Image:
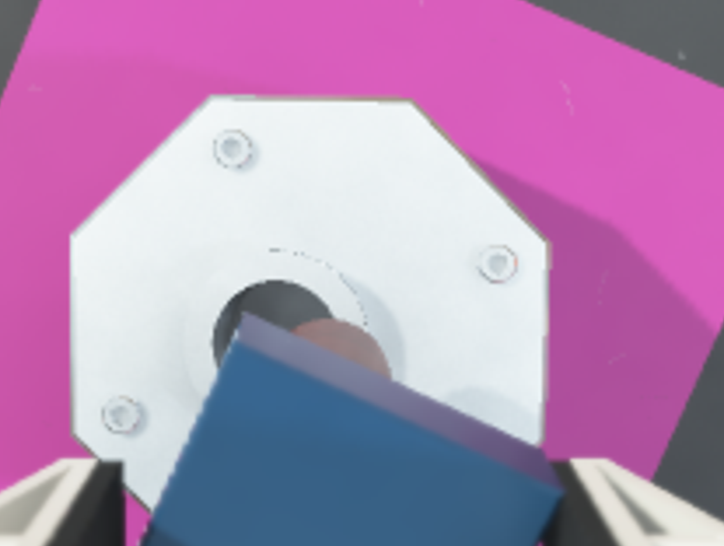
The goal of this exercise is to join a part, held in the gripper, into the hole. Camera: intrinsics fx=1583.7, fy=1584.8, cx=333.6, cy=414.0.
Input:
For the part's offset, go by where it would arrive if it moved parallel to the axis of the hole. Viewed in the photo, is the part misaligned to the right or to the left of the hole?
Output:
Right

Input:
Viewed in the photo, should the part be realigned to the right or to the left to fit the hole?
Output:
Left

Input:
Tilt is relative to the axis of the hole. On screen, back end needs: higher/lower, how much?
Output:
Higher, 7°

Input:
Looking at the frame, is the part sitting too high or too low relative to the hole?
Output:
Too low

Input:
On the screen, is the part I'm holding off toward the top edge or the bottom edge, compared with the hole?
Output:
bottom

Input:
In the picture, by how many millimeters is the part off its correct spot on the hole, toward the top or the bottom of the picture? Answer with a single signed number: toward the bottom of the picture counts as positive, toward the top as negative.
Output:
+3.5 mm
